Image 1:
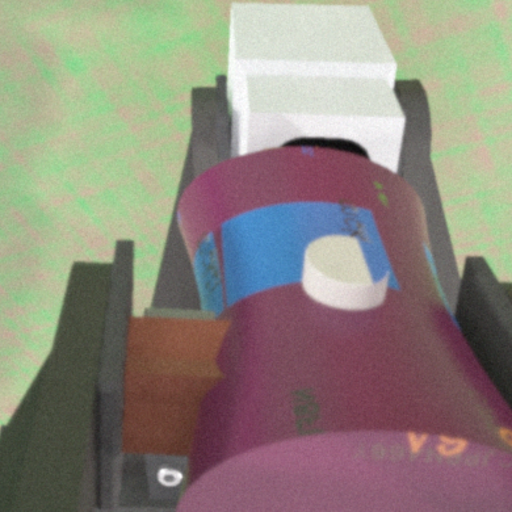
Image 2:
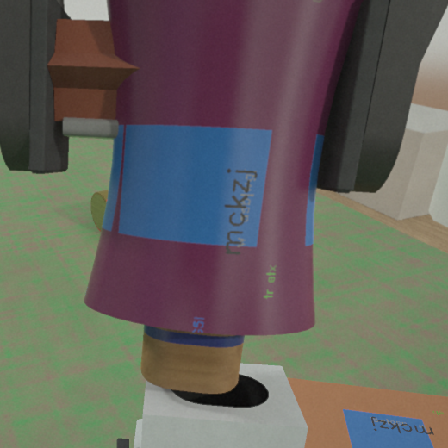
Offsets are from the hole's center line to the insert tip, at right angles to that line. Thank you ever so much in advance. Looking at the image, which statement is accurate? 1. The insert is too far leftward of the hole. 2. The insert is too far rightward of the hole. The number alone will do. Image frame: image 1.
1
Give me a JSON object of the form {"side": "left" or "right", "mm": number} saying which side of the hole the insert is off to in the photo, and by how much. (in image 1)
{"side": "left", "mm": 4}
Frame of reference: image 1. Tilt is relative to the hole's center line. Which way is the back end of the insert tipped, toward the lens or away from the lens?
Toward the lens
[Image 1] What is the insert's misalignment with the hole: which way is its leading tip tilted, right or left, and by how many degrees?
Left, 3 degrees
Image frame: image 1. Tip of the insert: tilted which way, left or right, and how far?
3° to the left
